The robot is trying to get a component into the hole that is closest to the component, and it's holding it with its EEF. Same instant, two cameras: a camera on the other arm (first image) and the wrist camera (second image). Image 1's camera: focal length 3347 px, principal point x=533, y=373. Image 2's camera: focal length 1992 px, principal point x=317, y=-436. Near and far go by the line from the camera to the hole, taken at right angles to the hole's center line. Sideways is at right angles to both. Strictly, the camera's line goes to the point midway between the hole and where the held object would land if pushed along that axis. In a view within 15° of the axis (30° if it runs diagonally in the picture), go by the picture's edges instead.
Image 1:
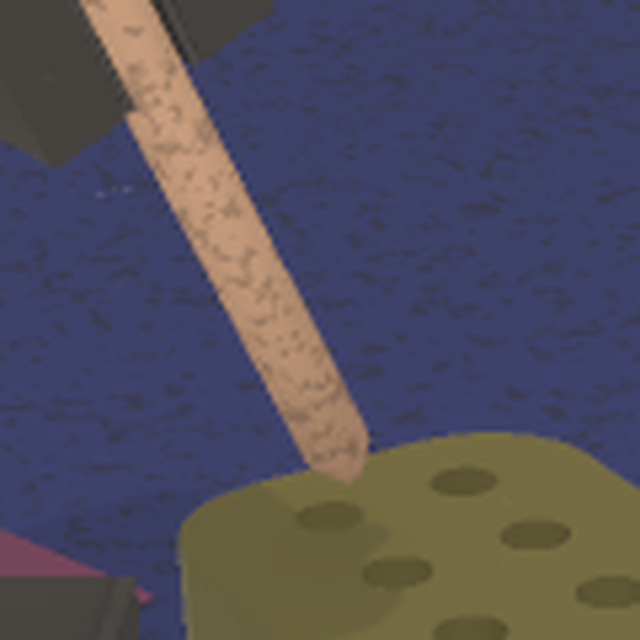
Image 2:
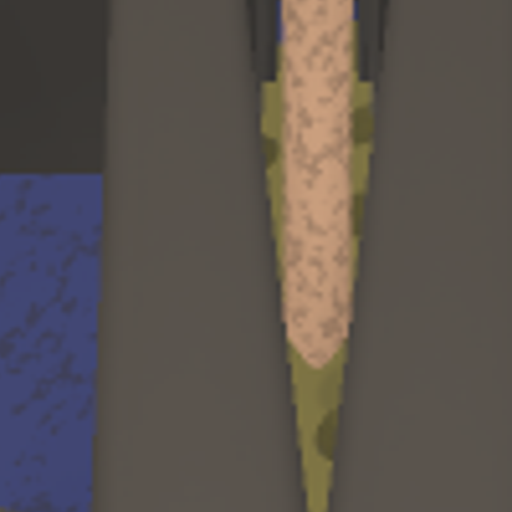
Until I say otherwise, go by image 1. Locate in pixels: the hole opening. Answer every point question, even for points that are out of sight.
x=330, y=516
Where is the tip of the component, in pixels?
x=351, y=474
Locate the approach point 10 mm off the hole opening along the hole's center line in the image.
x=322, y=407
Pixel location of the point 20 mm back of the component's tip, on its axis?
x=263, y=303
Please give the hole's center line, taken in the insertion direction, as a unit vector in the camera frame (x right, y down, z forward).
[0.04, 0.92, 0.38]
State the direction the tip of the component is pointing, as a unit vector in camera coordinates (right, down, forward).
[0.31, 0.70, 0.64]
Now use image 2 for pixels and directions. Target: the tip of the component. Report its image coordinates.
x=317, y=360
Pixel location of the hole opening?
x=346, y=430
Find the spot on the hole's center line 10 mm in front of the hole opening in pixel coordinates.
x=297, y=350
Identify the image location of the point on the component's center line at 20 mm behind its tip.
x=317, y=159
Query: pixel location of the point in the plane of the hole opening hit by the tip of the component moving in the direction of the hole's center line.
x=341, y=399
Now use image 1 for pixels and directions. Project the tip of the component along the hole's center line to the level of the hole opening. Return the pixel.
x=355, y=529
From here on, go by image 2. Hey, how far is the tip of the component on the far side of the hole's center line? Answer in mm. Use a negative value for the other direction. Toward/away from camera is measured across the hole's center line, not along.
3.4
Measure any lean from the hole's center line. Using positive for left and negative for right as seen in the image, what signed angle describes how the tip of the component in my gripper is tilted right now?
25°
